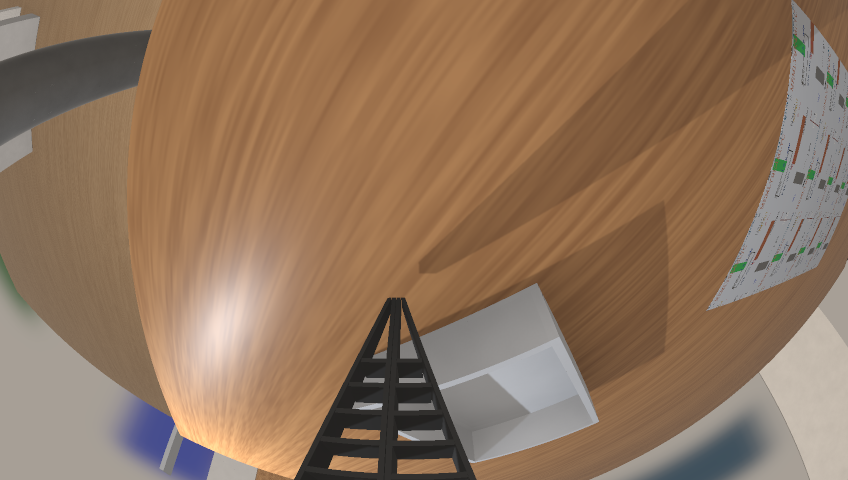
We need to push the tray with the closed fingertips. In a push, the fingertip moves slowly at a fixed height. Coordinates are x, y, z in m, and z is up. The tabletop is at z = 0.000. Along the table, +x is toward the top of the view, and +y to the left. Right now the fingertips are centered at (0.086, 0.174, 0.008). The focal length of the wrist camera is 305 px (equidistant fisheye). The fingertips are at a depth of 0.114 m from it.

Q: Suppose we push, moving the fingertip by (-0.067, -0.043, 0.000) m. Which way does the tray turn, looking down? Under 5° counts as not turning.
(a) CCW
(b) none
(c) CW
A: b
